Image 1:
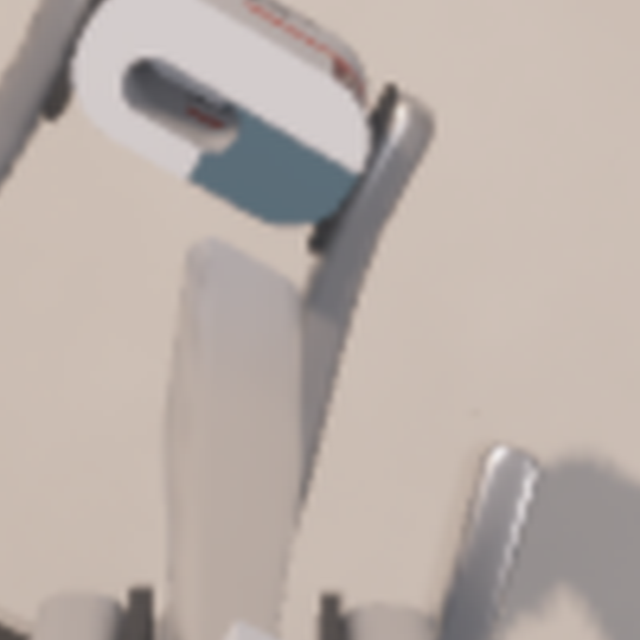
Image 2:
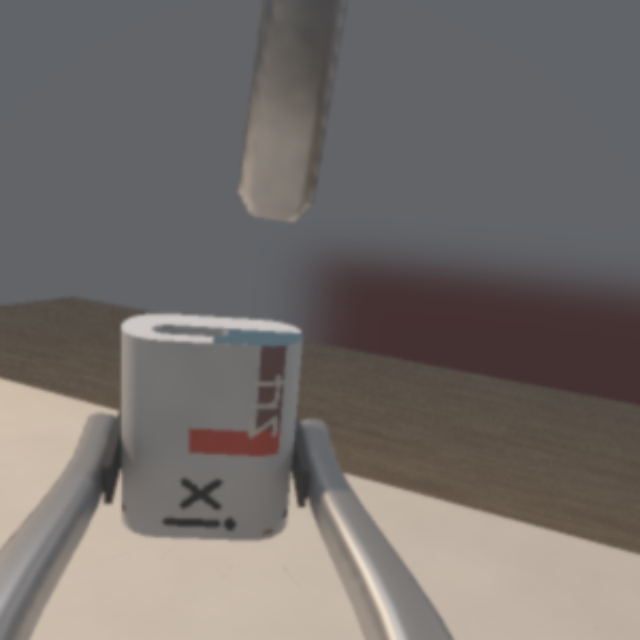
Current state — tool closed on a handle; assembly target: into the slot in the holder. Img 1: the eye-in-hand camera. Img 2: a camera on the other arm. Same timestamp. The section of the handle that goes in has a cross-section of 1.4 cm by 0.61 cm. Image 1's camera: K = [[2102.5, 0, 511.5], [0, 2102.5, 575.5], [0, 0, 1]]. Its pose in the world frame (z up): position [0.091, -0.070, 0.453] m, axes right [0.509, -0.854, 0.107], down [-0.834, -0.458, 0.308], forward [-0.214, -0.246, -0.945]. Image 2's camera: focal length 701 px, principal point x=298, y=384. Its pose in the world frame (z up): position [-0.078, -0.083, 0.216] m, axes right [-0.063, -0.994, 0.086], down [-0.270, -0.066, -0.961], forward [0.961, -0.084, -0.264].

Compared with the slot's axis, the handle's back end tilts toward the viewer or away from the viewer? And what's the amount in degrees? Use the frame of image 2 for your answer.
Toward, 4°
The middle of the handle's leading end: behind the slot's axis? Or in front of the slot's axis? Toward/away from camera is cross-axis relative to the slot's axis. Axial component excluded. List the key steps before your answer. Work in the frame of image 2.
Leading end at x=272, y=217, slot at x=189, y=330
Gap along the axis ≈ 24.6 mm
Pushed straight in, it lands at x=263, y=347
Its miss has a component of 12.6 px toward the viewer
Scale that way ≈ 1.39 px/mm
Offset = 12.6 / 1.39 = 9.1 mm
=> In front
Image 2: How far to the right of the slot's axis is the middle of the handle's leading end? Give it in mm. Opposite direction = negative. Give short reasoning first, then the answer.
Leading end at x=272, y=217, slot at x=189, y=330
Gap along the axis ≈ 24.6 mm
Pushed straight in, it lands at x=263, y=347
Its miss has a component of 74.6 px to the right
Scale that way ≈ 5.08 px/mm
Offset = 74.6 / 5.08 = 14.7 mm
=> 14.7
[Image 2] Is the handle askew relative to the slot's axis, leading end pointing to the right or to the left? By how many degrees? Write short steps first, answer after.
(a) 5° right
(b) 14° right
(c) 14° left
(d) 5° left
Leading end at x=272, y=217
30 mm back along its center line: x=299, y=35
If it were straight, that would be at x=284, y=34
The difference has a component of 14.4 px to the right
At about 6.01 px/mm, that's 14.4 / 6.01 = 2.4 mm
Its back end leans asin(2.4 / 30) = 5° that way, so its leading end points to the left
=> d
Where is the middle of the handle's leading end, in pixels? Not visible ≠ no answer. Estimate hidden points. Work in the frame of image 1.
x=243, y=269
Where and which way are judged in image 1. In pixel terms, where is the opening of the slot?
x=180, y=104
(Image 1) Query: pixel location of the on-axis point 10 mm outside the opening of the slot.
x=173, y=116
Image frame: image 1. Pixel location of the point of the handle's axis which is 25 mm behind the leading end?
x=239, y=348
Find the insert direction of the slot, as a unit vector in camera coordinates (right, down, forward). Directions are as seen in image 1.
[-0.06, -0.36, 0.93]
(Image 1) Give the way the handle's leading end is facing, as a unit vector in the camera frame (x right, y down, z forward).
[-0.09, -0.46, 0.89]
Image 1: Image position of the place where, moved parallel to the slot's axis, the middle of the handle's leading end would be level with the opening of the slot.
x=254, y=225
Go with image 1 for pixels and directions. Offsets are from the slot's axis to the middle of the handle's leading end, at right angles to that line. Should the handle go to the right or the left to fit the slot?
It should go to the left.
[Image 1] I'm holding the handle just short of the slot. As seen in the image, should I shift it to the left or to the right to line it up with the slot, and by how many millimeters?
To the left, 8.3 mm
